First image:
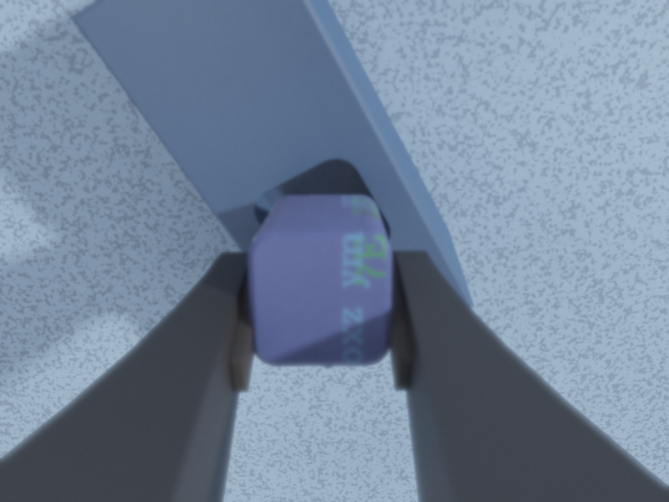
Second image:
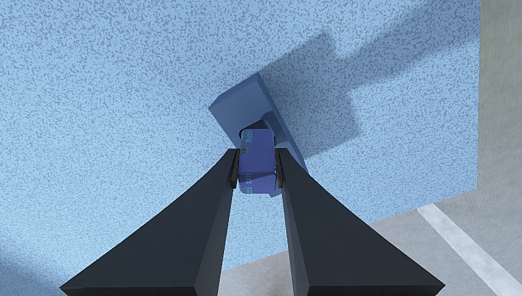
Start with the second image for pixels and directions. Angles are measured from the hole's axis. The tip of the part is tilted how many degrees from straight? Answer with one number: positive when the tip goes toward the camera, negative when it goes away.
+16.4°
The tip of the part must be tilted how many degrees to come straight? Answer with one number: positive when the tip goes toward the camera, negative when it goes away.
-16.4°
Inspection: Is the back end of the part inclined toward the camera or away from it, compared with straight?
The back end is inclined 16.4° away from the camera.
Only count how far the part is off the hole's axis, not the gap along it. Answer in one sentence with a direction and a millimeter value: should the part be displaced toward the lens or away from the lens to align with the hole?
It should be displaced 2 mm away from the lens.
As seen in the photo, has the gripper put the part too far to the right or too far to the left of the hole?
It has put it too far to the left.
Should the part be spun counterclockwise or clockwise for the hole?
Counterclockwise
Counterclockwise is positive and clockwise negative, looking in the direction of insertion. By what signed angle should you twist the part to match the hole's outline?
+28.4°
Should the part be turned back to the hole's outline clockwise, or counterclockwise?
counterclockwise
